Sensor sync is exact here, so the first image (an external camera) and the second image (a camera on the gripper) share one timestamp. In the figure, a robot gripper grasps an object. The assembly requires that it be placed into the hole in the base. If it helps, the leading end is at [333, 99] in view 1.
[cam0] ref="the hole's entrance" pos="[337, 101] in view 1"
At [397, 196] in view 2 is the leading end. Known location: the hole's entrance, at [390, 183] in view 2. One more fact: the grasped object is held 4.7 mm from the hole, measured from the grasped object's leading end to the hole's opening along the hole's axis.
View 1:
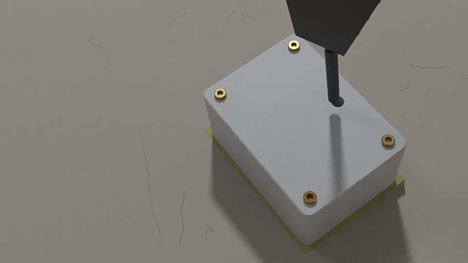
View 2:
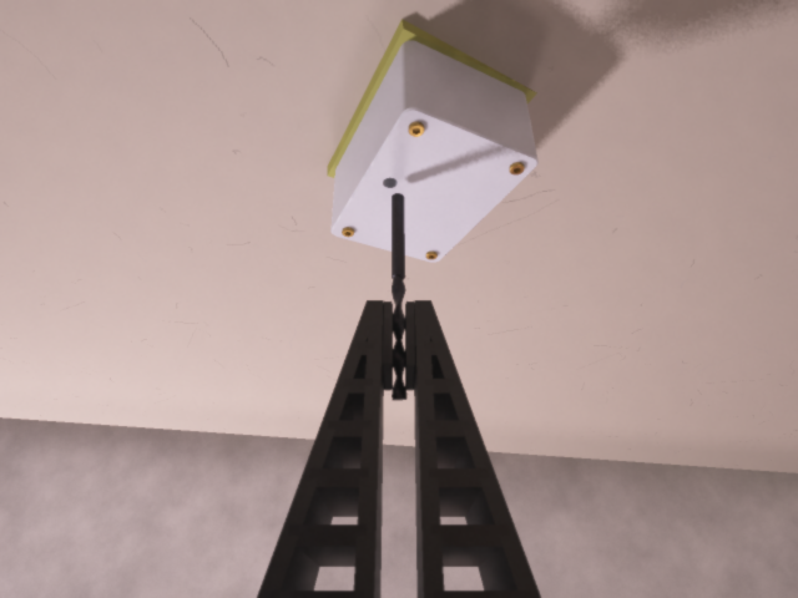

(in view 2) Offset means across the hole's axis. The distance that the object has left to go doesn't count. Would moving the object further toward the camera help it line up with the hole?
Yes
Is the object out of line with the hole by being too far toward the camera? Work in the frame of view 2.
No
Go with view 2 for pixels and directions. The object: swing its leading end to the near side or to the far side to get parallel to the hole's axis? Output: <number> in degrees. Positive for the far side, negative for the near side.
5
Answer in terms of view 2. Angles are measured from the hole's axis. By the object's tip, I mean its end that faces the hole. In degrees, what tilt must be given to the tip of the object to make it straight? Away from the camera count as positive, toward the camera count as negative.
+5°
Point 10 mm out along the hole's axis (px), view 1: [339, 86]
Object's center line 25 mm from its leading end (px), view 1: [331, 55]
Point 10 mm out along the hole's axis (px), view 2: [390, 208]
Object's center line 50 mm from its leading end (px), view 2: [399, 352]
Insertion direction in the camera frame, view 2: [-0.01, -0.88, 0.48]
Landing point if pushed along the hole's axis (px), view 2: [397, 184]
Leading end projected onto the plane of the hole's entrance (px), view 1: [333, 106]
